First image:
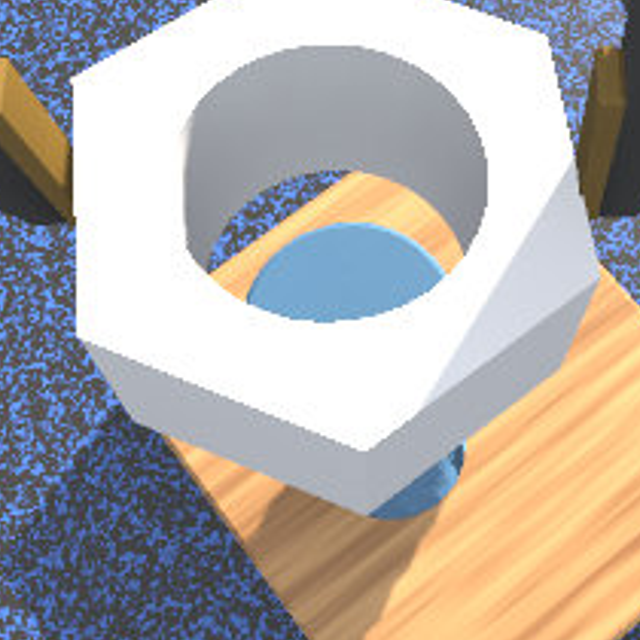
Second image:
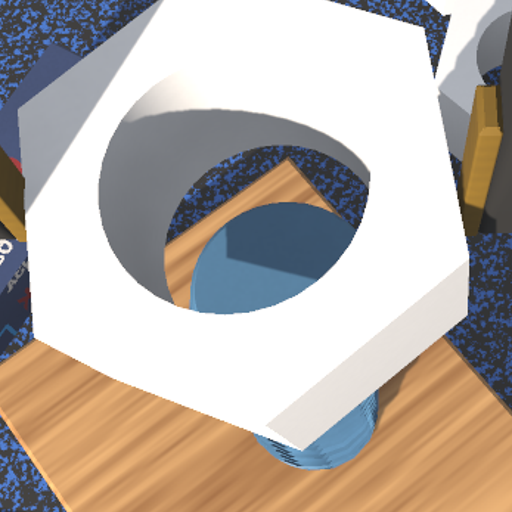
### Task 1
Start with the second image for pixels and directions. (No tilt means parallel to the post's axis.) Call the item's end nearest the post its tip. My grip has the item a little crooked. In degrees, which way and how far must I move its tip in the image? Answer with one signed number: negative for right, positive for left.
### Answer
6°
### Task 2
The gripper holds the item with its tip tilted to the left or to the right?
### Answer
The tip is tilted to the right.
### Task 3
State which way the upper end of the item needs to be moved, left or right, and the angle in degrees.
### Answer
Right, 6 degrees
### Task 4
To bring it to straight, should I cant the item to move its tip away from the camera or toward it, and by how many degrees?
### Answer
Tip toward the camera, 3°
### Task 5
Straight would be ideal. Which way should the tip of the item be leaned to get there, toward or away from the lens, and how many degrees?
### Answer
Toward the lens, 3°
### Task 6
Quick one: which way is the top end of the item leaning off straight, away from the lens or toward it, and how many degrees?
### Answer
Toward the lens, 3°
